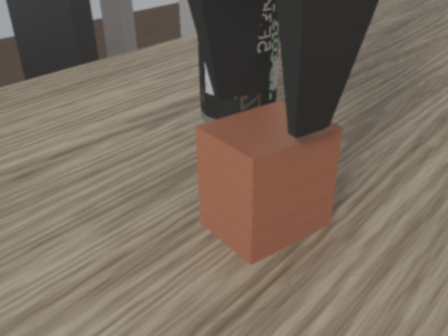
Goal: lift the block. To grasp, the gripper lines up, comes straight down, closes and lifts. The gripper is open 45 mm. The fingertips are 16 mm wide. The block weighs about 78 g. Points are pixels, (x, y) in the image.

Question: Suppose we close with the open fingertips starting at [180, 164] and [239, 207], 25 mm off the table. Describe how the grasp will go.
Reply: A finger hits the block on the way in.
